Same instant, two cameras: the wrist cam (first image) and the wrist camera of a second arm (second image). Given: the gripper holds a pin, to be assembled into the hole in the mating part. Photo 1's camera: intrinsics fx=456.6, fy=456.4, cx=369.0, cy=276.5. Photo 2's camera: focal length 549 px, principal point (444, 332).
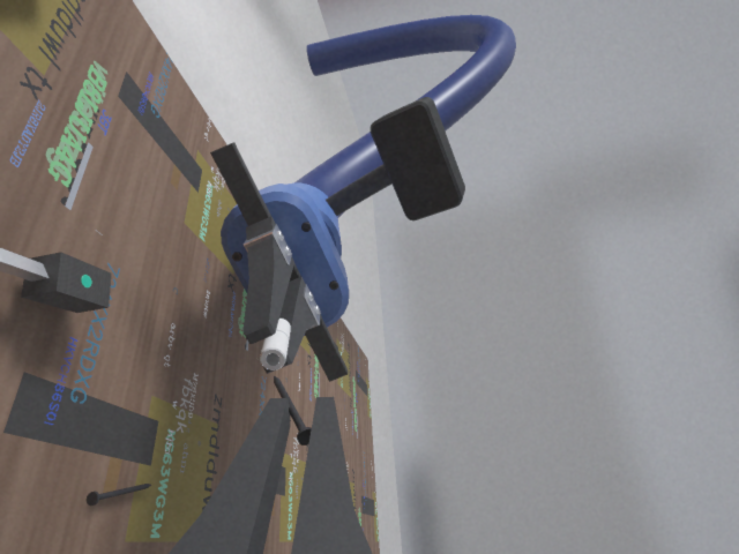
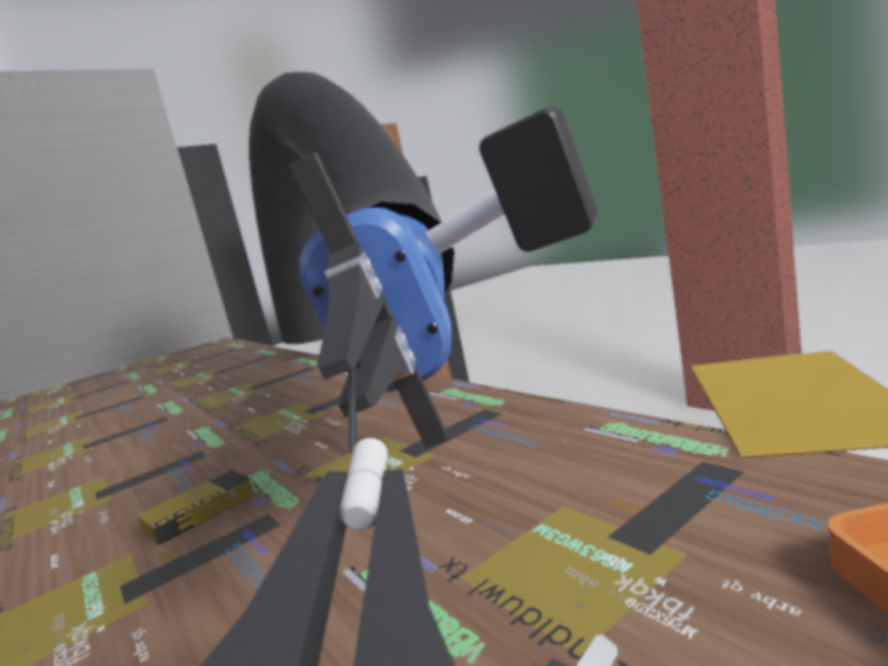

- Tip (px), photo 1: (274, 376)
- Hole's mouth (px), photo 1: (272, 359)
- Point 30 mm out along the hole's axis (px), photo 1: (260, 417)
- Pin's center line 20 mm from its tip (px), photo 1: (291, 408)
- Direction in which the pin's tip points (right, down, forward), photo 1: [-0.43, -0.28, 0.86]
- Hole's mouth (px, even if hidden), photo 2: (370, 451)
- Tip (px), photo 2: (352, 454)
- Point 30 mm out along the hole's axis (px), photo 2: (381, 393)
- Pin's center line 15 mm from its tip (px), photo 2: (352, 410)
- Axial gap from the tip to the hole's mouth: 1.5 mm
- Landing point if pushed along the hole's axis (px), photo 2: (351, 458)
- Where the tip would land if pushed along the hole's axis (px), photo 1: (274, 373)
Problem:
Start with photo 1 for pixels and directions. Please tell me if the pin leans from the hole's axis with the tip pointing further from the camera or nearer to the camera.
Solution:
Further
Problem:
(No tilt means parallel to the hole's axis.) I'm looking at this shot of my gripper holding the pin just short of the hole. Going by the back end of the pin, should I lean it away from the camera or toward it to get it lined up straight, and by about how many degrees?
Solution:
Away from the camera, 6.4°
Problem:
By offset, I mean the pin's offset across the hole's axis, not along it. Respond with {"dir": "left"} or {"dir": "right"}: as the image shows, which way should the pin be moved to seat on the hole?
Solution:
{"dir": "left"}
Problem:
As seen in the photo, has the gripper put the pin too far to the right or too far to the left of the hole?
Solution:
It has put it too far to the right.
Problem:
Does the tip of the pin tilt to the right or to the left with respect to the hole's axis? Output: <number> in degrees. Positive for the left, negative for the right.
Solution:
18.9
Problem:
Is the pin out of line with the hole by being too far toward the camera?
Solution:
No
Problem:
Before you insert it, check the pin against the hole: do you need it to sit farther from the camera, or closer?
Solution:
Closer
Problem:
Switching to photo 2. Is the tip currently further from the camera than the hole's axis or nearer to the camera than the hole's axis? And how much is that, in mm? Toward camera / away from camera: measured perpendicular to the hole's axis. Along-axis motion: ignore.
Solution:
2.9 mm further
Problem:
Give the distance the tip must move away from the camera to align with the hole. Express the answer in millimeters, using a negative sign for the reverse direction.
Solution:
-2.9
